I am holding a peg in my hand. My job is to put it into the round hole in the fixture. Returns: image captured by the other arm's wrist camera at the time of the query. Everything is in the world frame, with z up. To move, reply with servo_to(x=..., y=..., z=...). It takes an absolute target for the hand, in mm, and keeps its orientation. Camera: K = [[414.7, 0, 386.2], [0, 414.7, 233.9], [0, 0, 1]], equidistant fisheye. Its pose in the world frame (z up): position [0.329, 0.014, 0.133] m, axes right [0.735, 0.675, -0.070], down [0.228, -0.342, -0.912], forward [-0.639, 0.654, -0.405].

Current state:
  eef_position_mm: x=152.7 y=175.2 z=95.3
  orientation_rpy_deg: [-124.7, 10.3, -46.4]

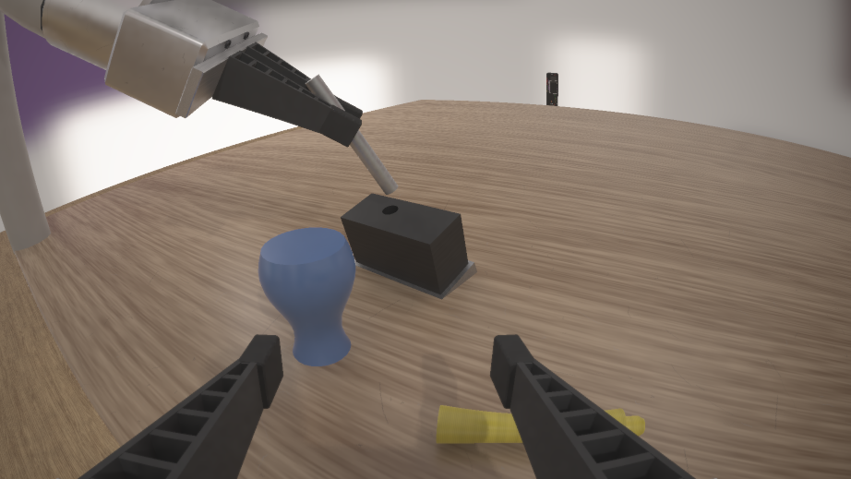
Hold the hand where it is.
servo_to(x=152.7, y=175.2, z=95.3)
